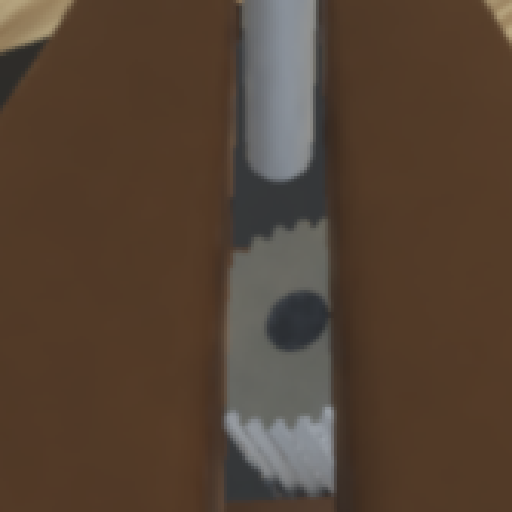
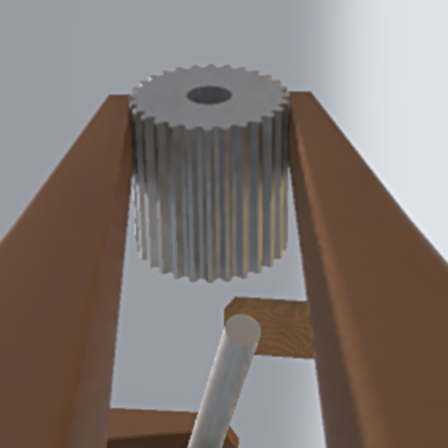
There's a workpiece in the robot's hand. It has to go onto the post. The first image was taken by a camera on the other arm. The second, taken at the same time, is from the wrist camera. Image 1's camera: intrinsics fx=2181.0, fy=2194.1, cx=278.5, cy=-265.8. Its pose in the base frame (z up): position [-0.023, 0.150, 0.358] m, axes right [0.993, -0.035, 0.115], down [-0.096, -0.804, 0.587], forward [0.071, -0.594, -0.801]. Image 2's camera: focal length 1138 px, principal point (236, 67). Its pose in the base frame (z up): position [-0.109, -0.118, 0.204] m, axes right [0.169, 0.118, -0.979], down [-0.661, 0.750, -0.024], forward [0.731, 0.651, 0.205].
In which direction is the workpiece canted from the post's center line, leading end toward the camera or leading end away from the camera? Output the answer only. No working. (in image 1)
away
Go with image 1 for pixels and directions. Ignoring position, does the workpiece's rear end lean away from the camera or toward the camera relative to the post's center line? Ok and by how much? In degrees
toward, 11°
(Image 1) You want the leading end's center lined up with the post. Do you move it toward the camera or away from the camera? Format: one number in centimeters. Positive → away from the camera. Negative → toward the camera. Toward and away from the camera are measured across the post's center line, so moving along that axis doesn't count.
0.75
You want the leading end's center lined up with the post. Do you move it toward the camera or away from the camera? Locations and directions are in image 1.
away
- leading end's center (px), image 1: (296, 320)
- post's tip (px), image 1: (278, 149)
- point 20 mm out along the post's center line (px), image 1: (278, 250)
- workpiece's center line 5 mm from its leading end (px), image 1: (316, 351)
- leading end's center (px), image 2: (211, 240)
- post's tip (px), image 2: (242, 329)
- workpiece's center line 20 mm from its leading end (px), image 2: (209, 105)
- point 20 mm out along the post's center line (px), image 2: (270, 246)
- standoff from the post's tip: 1.74 cm
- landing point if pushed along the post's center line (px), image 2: (192, 313)
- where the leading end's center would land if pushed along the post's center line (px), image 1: (298, 237)
